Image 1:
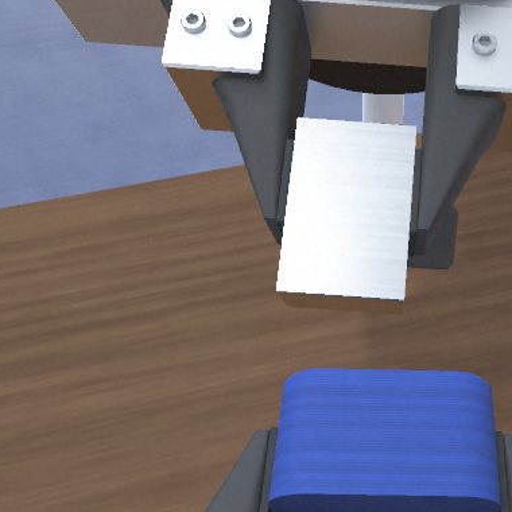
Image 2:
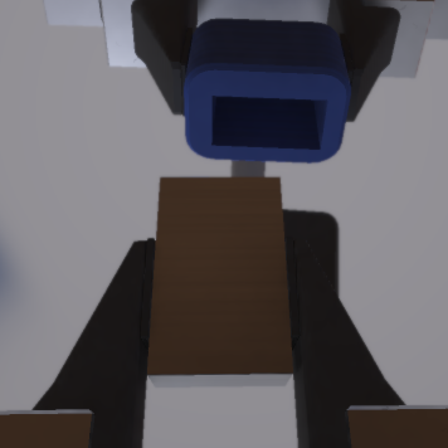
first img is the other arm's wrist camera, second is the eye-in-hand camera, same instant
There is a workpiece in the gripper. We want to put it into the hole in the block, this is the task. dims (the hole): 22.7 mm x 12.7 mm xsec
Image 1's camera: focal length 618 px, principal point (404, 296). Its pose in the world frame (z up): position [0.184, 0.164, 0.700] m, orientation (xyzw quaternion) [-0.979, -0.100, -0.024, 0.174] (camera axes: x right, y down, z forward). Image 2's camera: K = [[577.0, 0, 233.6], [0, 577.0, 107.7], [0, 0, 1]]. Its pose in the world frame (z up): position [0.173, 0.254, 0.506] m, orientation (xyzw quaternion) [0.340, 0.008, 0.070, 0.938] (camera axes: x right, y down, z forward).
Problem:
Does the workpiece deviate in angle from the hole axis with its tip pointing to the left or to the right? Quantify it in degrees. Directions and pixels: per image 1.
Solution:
Left, 2°

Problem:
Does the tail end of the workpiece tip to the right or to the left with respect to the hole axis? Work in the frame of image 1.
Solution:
Right

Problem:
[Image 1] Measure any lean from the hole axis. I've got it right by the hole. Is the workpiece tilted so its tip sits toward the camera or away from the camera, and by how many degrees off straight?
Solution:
Tip away from the camera, 20°

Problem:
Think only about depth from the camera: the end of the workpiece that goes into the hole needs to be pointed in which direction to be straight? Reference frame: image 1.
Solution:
Toward the camera

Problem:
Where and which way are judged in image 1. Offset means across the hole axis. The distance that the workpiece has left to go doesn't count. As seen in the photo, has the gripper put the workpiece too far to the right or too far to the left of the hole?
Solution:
It has put it too far to the left.

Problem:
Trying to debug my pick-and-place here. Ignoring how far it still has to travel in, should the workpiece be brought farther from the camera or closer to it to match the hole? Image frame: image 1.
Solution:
Farther

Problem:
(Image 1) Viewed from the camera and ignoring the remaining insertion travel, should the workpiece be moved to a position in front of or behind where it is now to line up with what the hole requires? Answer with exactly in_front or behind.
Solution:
behind

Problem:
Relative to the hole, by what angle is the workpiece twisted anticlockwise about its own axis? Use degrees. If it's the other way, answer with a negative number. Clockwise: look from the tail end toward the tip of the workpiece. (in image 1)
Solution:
0
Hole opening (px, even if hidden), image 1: (391, 397)
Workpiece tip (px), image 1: (342, 303)
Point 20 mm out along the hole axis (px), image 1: (393, 296)
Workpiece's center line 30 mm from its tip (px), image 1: (357, 147)
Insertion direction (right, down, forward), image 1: [-0.01, 0.83, -0.55]
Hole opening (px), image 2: (267, 123)
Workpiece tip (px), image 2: (220, 190)
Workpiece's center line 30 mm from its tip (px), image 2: (220, 366)
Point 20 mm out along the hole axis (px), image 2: (269, 194)
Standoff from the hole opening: 16 mm
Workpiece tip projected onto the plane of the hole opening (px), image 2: (224, 136)
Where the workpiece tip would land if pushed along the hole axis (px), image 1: (336, 386)
